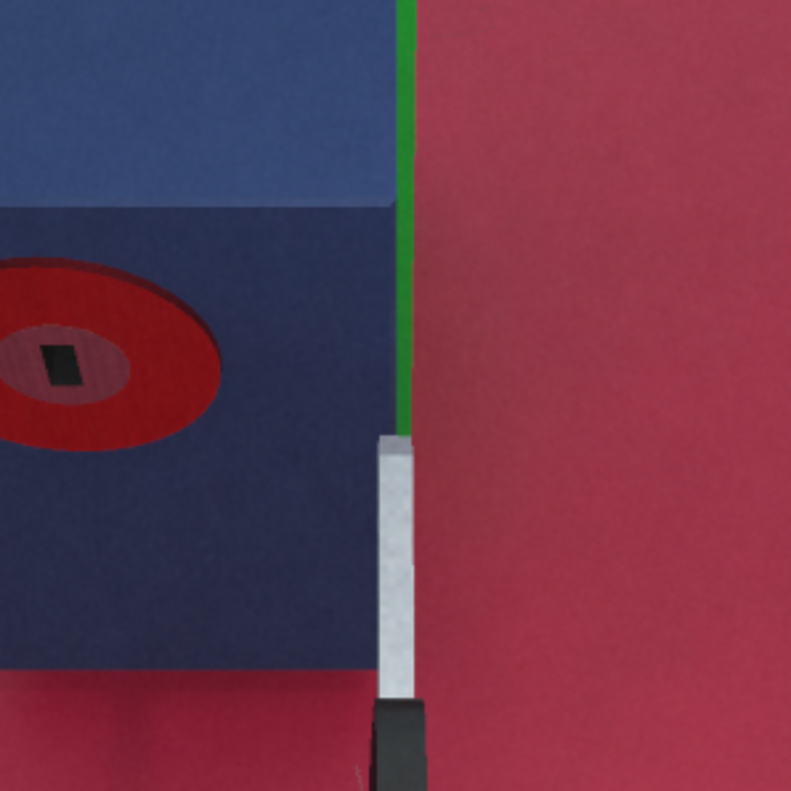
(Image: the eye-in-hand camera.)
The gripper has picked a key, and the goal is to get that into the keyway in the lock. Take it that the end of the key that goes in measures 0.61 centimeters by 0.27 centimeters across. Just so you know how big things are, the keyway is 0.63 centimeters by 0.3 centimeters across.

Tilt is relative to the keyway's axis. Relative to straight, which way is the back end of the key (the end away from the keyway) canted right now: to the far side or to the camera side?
Far side

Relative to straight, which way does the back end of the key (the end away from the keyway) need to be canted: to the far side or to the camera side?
Camera side

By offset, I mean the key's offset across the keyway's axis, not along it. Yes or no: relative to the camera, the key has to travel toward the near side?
No

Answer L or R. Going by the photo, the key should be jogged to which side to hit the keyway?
L
